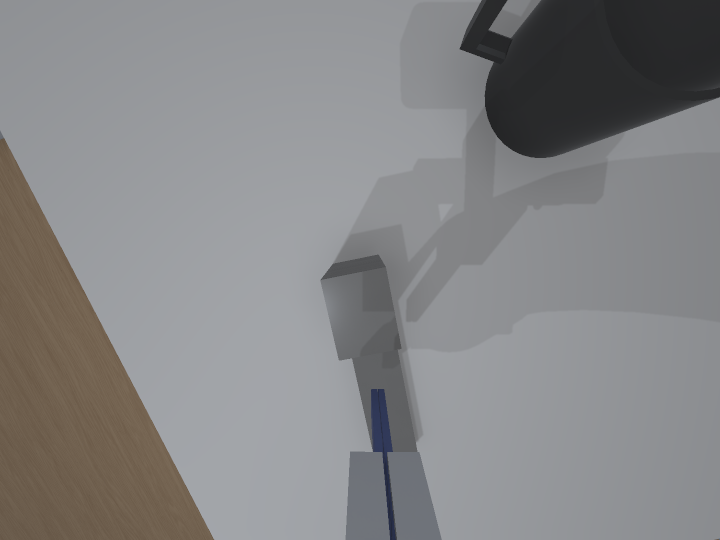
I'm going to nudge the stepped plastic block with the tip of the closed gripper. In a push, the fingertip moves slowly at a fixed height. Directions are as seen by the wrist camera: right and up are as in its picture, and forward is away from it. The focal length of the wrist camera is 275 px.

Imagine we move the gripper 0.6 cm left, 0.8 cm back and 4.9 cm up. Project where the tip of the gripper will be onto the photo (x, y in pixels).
(368, 325)

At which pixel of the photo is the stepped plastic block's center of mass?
(368, 330)

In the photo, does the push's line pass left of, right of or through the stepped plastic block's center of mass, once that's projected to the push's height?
Through it

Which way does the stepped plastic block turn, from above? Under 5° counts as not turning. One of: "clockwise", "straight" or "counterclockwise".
straight

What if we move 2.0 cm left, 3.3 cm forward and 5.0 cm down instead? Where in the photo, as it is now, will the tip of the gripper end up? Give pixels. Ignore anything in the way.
(348, 446)

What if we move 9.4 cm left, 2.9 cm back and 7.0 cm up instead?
(205, 294)
